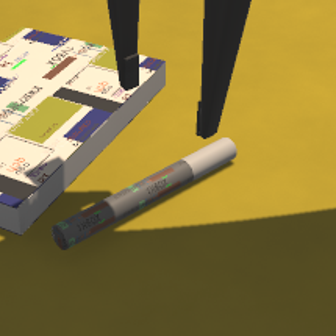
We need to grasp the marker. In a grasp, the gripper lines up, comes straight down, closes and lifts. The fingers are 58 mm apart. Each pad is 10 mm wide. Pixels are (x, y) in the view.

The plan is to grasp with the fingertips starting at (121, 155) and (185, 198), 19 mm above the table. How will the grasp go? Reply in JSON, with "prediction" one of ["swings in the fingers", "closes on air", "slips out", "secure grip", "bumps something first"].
{"prediction": "closes on air"}
